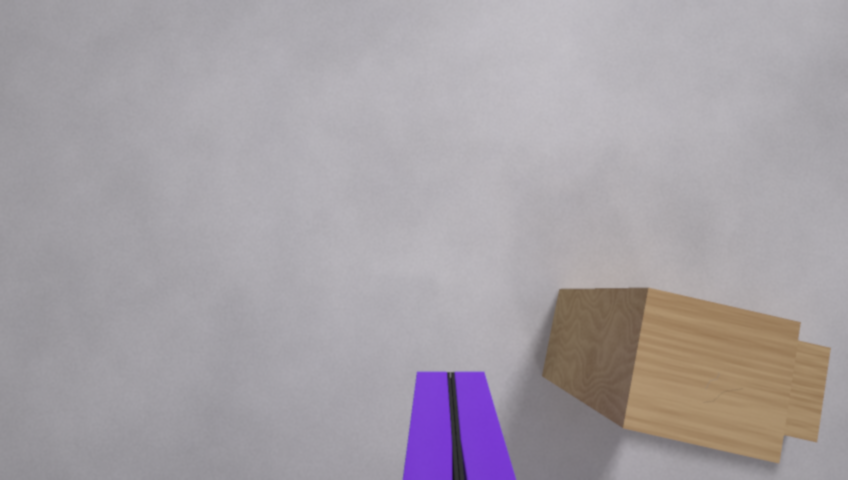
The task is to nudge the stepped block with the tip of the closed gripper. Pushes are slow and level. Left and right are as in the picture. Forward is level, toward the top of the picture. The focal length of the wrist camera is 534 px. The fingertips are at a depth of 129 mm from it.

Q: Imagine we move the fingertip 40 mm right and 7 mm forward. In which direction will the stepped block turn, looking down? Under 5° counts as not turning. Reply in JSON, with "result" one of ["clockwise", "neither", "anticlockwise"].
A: {"result": "neither"}
